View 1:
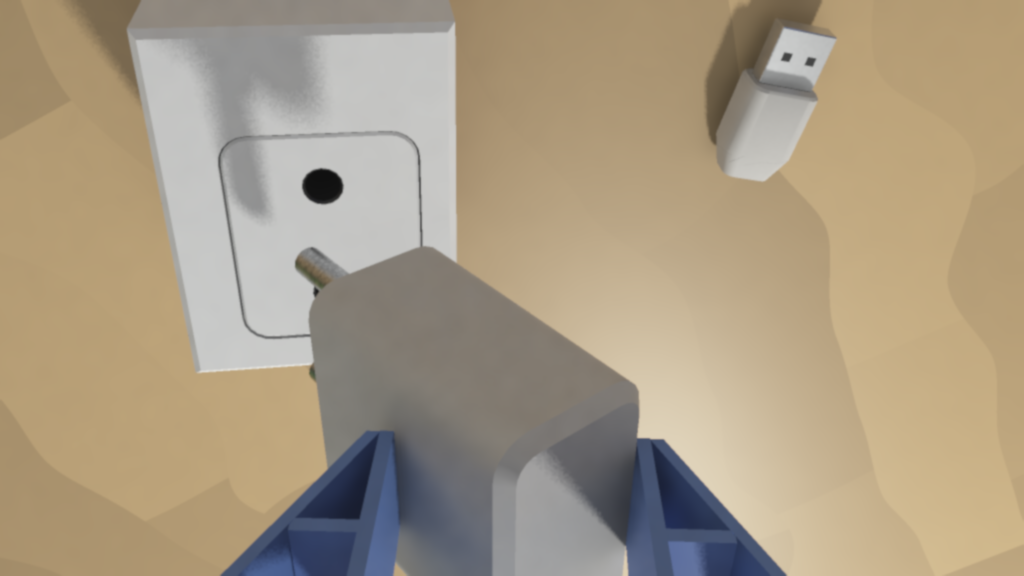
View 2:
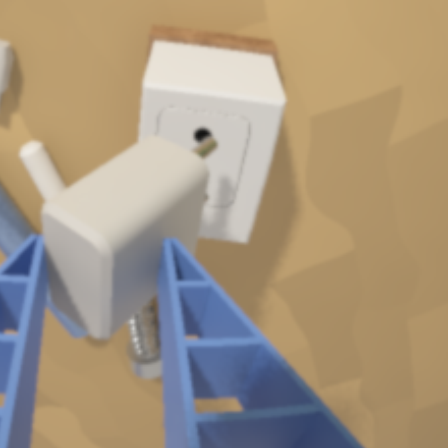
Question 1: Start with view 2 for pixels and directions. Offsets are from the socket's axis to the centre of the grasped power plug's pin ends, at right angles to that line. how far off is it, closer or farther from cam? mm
closer, 4.9 mm

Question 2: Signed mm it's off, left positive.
-3.0 mm

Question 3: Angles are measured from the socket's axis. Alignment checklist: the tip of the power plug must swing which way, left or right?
left
